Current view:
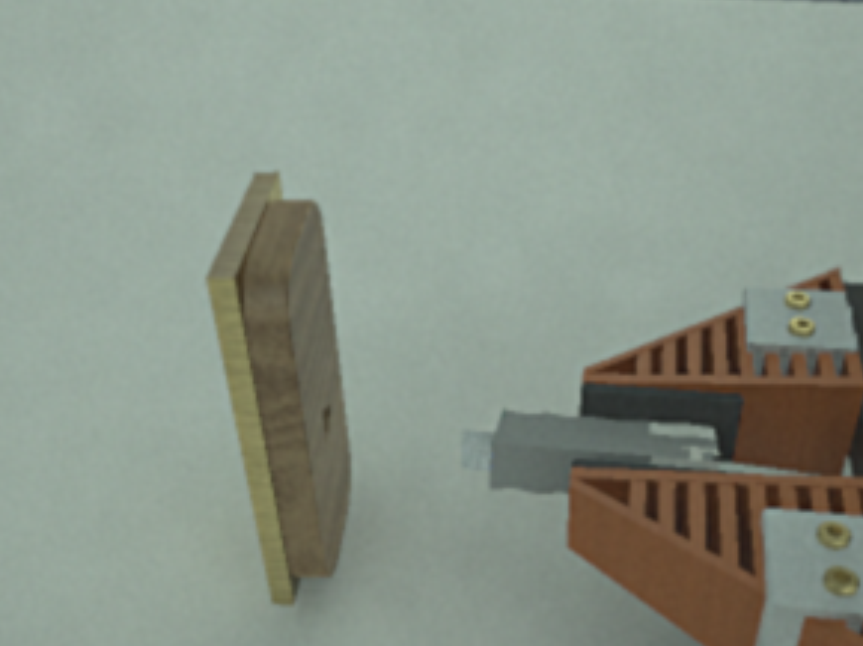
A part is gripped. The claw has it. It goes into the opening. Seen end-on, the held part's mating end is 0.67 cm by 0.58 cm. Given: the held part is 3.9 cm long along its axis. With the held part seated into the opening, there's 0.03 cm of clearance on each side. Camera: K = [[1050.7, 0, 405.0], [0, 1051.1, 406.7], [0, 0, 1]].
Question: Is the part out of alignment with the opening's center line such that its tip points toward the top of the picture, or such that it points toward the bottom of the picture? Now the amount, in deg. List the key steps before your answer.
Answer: Tip at (463, 445)
30 mm back along its center line: (652, 461)
If it were straight, that would be at (651, 449)
The difference has a component of 11.6 px toward the bottom of the picture
At about 6.33 px/mm, that's 11.6 / 6.33 = 1.8 mm
Its tail end leans asin(1.8 / 30) = 3° that way, so its tip points toward the top of the picture
Answer: 3° up
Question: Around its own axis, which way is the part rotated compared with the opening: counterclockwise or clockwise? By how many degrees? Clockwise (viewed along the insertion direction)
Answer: Hard to tell from this view: probably between 30° clockwise and 4° counterclockwise. A closer look or another angle would help.
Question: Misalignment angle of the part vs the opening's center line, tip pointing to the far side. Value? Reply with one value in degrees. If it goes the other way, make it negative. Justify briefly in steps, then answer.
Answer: If it were straight, the part would be seen about 87° from end-on
It's seen about 82° from end-on
Its tail end leans 87 - 82 = 5° to the near side, so its tip points to the far side
Answer: 5
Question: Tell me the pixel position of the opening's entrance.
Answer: (326, 420)
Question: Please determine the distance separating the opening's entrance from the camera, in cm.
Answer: 18.2 cm
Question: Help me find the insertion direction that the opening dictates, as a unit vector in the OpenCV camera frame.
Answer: [-0.99, -0.02, 0.11]
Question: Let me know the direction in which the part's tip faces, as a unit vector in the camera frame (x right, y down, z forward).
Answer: [-0.98, -0.08, 0.19]
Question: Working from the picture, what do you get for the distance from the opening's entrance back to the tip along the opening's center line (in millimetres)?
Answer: 24.2
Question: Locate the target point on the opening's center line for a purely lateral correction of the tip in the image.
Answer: (466, 422)
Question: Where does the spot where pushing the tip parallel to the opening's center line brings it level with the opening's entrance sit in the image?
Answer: (317, 441)
